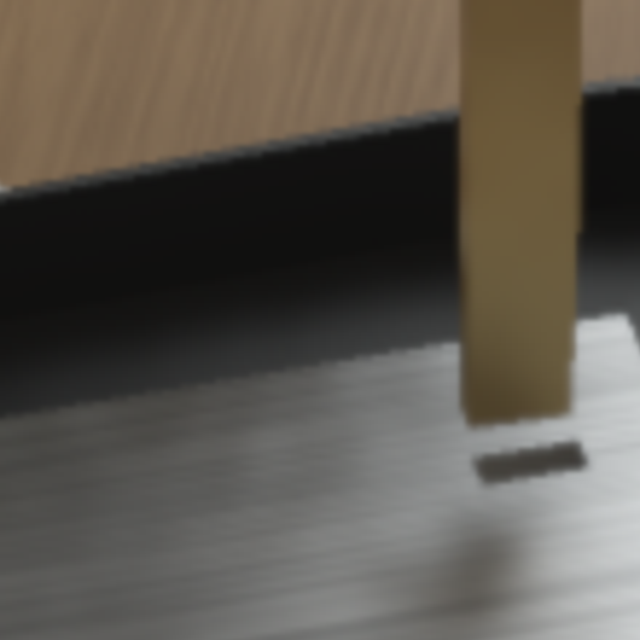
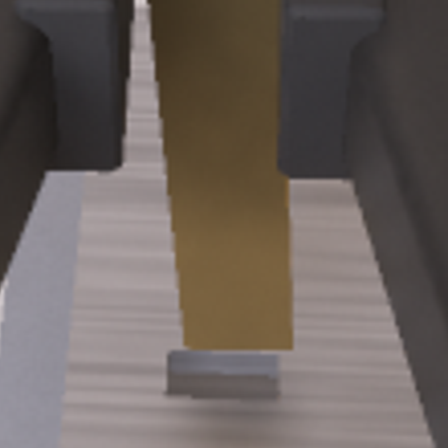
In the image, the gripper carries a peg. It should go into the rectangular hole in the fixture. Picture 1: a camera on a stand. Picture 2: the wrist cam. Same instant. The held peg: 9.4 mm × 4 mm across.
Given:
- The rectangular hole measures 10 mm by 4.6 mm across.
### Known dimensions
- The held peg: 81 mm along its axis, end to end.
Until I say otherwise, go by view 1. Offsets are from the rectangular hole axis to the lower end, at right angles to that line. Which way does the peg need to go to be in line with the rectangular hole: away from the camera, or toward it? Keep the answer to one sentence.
It needs to go away from the camera.
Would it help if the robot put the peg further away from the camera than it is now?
Yes
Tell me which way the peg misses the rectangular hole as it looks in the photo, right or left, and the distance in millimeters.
Left, 1 millimeter
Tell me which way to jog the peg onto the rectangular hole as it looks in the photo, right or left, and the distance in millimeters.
Right, 1 millimeter
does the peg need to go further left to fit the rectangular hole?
no
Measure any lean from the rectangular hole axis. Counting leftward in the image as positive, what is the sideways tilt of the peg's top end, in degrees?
-2.8°
